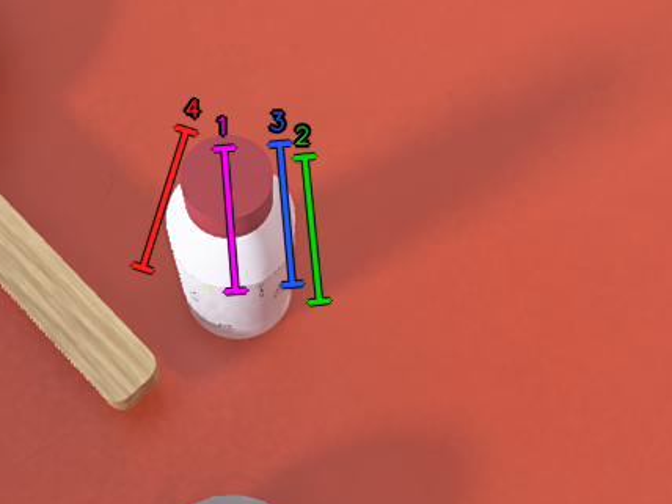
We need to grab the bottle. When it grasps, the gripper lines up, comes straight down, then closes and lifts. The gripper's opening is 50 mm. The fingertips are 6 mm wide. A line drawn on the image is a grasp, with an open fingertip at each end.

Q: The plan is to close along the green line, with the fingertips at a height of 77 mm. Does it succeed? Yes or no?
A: No
